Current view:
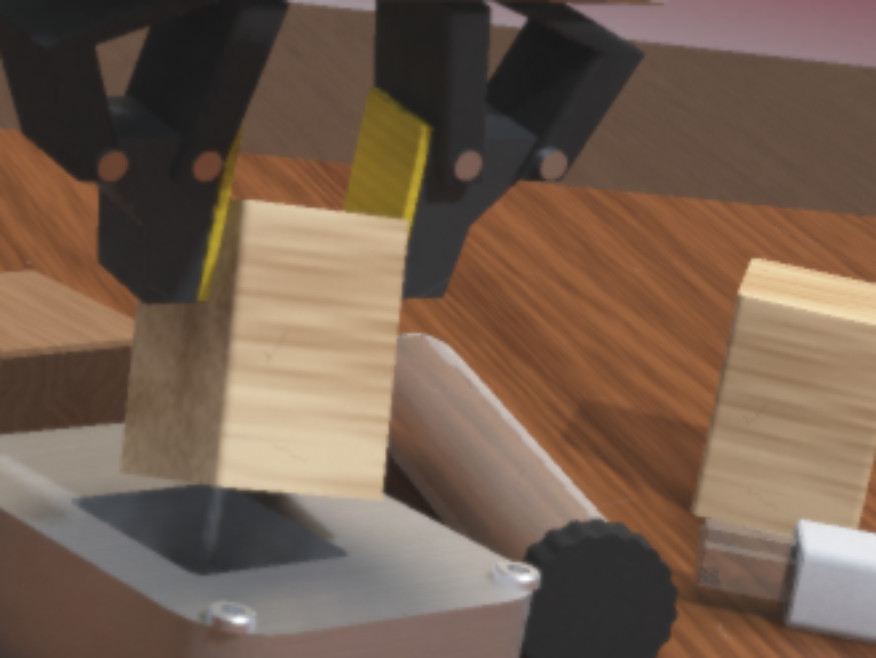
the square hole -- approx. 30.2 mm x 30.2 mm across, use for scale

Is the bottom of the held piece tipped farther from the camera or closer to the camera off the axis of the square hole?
closer
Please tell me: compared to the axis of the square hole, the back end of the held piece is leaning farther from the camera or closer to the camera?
farther
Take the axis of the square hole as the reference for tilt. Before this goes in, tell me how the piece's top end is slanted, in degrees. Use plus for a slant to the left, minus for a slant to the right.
+5°
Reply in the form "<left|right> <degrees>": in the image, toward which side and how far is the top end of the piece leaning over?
left 5
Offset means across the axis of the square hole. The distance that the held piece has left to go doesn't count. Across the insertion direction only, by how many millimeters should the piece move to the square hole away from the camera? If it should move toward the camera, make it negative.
-5.2 mm
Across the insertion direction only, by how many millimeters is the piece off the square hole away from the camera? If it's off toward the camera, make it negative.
+5.2 mm
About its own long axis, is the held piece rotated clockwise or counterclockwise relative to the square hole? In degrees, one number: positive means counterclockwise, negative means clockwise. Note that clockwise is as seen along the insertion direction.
-11
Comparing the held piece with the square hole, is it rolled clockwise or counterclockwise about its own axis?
clockwise
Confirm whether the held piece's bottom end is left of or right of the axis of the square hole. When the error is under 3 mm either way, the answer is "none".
right
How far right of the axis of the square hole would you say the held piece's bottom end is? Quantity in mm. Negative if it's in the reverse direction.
4.7
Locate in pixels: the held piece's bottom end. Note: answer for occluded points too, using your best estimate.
(249, 486)
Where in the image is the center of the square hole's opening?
(209, 527)
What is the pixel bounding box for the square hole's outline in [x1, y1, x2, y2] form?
[65, 481, 353, 576]
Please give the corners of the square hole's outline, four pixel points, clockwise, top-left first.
(65, 499), (221, 481), (353, 555), (196, 576)
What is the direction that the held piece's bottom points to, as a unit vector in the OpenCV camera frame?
[-0.10, 0.99, -0.04]
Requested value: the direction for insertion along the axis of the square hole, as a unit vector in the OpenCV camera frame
[-0.16, 0.95, 0.27]
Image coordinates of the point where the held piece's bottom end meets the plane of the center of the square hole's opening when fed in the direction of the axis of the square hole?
(243, 521)
